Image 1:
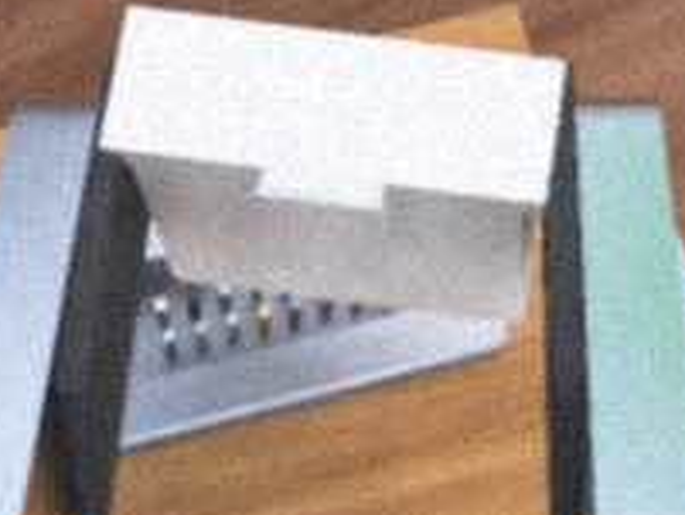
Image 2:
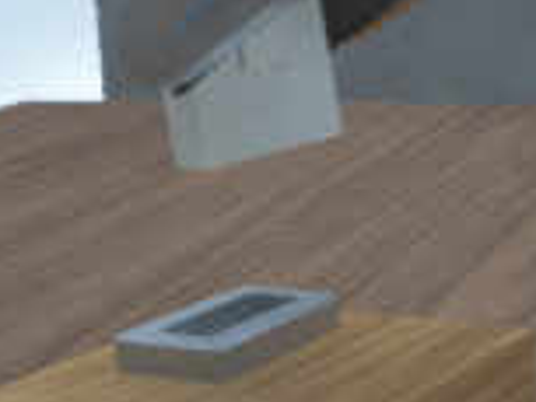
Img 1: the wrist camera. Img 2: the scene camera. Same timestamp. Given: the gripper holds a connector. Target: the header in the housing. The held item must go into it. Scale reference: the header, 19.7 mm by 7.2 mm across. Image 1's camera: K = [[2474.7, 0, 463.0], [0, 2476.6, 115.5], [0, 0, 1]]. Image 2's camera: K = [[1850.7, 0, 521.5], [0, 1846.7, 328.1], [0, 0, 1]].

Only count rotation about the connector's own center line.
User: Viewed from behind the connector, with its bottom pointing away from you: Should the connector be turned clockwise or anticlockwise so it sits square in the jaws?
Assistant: Anticlockwise

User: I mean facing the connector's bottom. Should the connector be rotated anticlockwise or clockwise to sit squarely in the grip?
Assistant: Clockwise

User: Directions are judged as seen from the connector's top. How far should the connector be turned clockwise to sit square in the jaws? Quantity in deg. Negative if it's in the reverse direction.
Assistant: -7.8
